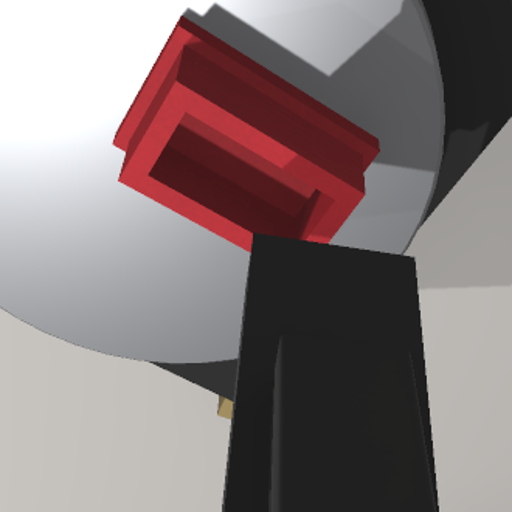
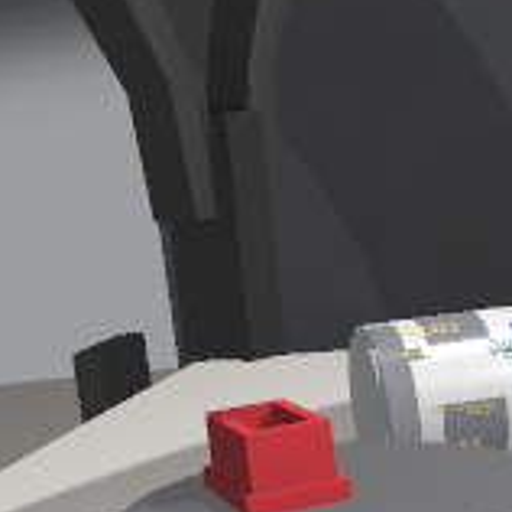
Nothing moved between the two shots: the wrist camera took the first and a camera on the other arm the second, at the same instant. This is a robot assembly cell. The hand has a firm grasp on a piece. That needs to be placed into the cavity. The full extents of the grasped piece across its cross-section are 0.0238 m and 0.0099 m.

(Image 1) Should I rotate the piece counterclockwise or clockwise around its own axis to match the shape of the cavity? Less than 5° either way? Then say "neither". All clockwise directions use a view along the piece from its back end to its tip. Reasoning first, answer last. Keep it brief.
Across its tip, its midline runs from (249, 260) to (407, 283)
Matched to the cavity, that would run from (260, 234) to (393, 308)
So it's rolled about 24° counterclockwise
Final answer: Clockwise
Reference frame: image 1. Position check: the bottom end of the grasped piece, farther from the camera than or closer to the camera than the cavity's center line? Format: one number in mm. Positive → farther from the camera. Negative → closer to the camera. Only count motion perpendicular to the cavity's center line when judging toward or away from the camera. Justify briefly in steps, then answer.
Image 1: tip at (329, 272), cavity at (242, 187)
Image 2: tip at (234, 355), cavity at (264, 416)
Let g be the gap along the axis, d the offset away from image 1's camera, and s the offset to the right in image 1
s ≈ 13.4 mm
In image 1 it looks 10.4 mm out along the axis: 0.49 g + 0.87 d - 0.07 s = 10.4
In image 2 it looks 14.2 mm out along the axis: 0.98 g + 0.14 d + 0.13 s = 14.2
Solving: g = 11.8 mm, d = 6.4 mm
Final answer: 6.4
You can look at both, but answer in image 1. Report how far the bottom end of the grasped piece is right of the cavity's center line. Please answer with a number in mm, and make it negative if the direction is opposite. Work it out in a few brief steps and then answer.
Tip at (329, 272), cavity at (242, 187)
Gap along the axis ≈ 11.7 mm
Pushed straight in, it lands at (328, 229)
Its miss has a component of 87.4 px right
Scale that way ≈ 6.51 px/mm
Offset = 87.4 / 6.51 = 13.4 mm
Final answer: 13.4
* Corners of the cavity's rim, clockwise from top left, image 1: (185, 111), (335, 200), (293, 256), (147, 175)
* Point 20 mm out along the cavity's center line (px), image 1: (235, 261)
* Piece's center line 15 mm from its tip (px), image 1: (328, 335)
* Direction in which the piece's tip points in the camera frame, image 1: [0.00, -0.70, 0.71]
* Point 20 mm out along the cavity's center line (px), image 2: (253, 324)
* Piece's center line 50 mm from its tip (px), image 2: (210, 132)
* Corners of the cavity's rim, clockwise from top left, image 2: (222, 412), (273, 402), (310, 420), (255, 430)
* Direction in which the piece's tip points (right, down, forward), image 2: [0.11, 0.95, 0.30]
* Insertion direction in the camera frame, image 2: [0.13, 0.94, 0.31]
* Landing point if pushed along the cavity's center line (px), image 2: (241, 407)
